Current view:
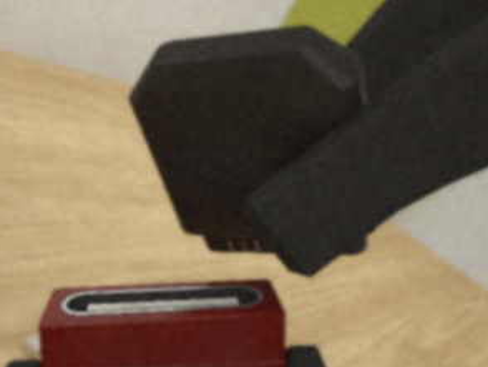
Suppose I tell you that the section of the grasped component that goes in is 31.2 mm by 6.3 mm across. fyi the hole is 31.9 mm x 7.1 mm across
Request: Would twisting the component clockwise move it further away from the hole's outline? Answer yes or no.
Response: Yes
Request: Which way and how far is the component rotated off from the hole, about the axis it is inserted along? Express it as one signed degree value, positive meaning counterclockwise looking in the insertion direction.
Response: -23°
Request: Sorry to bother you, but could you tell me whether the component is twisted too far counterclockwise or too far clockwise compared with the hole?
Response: Clockwise
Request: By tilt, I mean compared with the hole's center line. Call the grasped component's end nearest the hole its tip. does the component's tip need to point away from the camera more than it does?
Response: no
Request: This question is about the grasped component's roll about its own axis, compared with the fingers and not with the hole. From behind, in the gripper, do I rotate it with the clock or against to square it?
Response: against
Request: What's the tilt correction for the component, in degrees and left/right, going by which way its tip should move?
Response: 13° left
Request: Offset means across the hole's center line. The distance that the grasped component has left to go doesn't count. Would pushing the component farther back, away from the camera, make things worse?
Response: Yes
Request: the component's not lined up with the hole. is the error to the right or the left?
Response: to the right
